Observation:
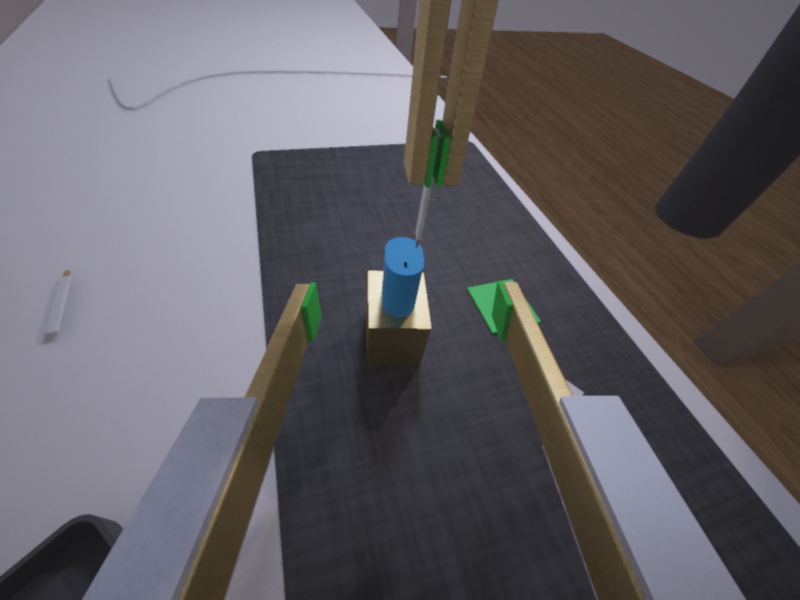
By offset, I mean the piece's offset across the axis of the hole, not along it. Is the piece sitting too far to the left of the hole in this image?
No
